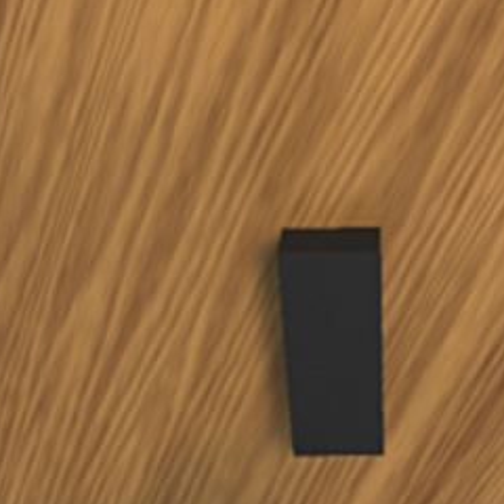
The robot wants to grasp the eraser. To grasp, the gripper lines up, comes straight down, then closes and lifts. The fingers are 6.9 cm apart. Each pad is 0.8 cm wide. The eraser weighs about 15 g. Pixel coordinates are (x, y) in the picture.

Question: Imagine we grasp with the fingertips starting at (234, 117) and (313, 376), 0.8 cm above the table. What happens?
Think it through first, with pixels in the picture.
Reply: Way in: a finger hits the eraser at (293, 395).
Answer: A finger hits the eraser on the way in.
